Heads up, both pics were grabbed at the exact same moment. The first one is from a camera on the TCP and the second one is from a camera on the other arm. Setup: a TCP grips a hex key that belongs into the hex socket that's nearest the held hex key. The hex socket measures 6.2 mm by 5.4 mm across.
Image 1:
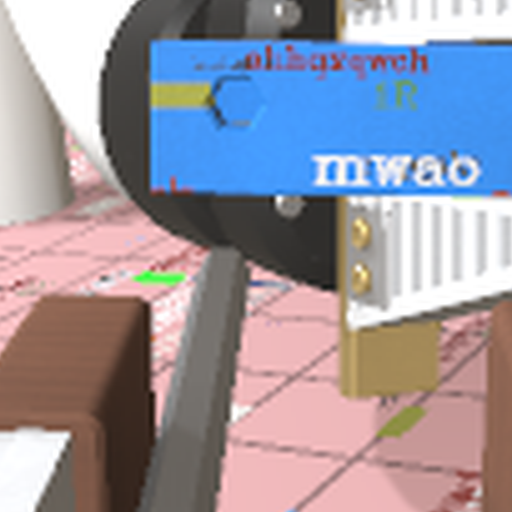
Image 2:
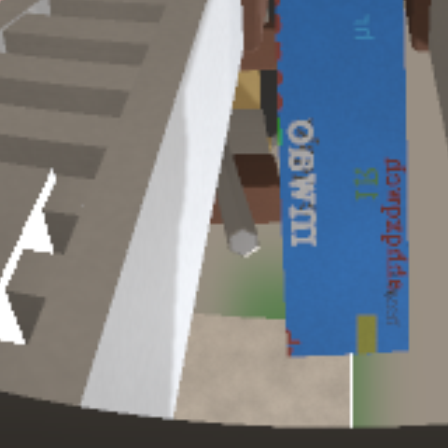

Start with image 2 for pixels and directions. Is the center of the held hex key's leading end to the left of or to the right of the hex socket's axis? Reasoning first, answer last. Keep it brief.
Leading end at [243, 243], hex socket at [351, 258]
Gap along the axis ≈ 9.2 mm
Pushed straight in, it lands at [240, 263]
Its miss has a component of 111.4 px to the left
Scale that way ≈ 6.22 px/mm
Offset = 111.4 / 6.22 = 17.9 mm
Final answer: left
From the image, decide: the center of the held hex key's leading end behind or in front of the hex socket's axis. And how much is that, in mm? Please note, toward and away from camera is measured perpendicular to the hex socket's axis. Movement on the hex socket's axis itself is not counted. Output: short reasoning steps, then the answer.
Leading end at [243, 243], hex socket at [351, 258]
Gap along the axis ≈ 9.2 mm
Pushed straight in, it lands at [240, 263]
Its miss has a component of 4.5 px away from the viewer
Scale that way ≈ 5.27 px/mm
Offset = 4.5 / 5.27 = 0.9 mm
Final answer: 0.9 mm behind
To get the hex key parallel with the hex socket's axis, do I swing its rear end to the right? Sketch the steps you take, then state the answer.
Leading end at [243, 243]
50 mm back along its center line: [222, 165]
If it were straight, that would be at [256, 165]
The difference has a component of 33.5 px to the left
At about 4.3 px/mm, that's 33.5 / 4.3 = 7.8 mm
Its rear end leans asin(7.8 / 50) = 9° that way, so its leading end points to the right
Final answer: yes
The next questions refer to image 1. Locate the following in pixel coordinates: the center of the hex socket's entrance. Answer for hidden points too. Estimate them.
[235, 104]
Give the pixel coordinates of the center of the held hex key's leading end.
[224, 269]
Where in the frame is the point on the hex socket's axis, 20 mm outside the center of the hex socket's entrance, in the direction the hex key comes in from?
[223, 118]
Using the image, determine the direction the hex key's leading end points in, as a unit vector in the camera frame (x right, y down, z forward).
[0.00, -0.24, 0.97]
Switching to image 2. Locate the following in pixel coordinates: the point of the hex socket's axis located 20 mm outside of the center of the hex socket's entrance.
[343, 218]
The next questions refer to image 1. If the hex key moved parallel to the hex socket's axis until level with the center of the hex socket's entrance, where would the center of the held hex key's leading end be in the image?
[230, 255]
